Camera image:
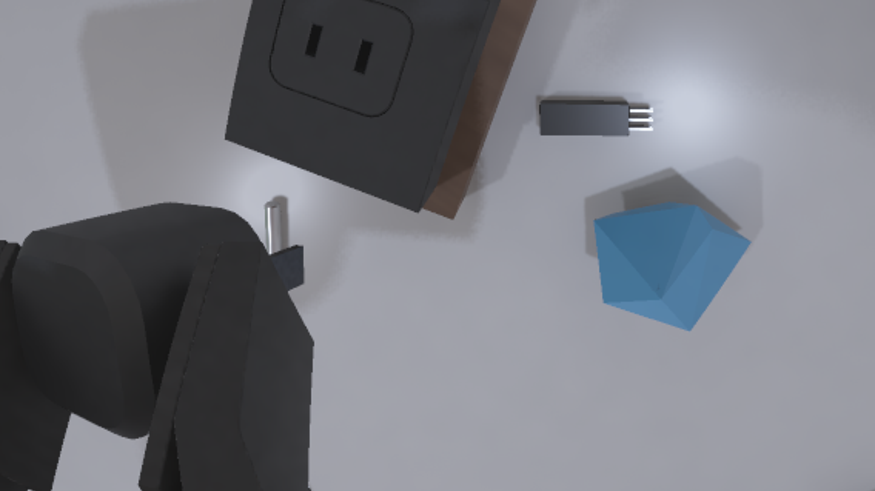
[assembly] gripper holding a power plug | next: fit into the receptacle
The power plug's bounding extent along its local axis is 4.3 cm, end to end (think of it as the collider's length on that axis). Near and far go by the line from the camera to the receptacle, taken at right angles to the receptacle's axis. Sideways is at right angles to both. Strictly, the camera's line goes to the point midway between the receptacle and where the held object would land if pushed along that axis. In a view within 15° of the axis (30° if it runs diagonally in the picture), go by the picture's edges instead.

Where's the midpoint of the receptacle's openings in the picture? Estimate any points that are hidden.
(337, 48)
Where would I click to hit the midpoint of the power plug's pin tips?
(270, 258)
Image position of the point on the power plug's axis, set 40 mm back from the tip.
(82, 333)
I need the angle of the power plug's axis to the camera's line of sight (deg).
38.6°
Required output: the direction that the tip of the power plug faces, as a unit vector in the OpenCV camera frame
[0.25, -0.18, 0.95]
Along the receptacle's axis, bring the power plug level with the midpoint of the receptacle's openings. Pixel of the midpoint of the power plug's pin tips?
(361, 170)
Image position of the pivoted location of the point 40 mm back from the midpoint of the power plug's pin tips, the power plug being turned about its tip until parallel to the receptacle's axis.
(128, 407)
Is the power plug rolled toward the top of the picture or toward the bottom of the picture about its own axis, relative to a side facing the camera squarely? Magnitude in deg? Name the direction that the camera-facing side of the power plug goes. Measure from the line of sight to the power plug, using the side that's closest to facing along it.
Down, 23.6°
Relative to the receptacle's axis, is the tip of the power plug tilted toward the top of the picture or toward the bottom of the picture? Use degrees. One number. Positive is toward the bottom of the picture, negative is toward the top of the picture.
+14.8
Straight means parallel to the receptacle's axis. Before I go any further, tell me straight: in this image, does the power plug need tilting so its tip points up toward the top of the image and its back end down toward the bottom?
Yes
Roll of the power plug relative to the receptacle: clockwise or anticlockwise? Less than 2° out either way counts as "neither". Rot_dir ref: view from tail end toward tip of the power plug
Anticlockwise
